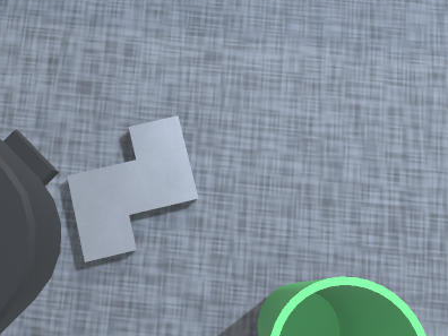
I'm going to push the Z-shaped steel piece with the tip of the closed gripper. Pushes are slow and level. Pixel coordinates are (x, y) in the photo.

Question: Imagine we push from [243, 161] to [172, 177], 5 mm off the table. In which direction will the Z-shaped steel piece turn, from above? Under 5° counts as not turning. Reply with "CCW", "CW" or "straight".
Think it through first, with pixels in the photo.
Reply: In the photo, it goes mostly left.
The center of mass is at [132, 187].
The push's line passes through the center of mass.
Pushing left, through the center of mass, slides it with almost no turn.
Answer: straight
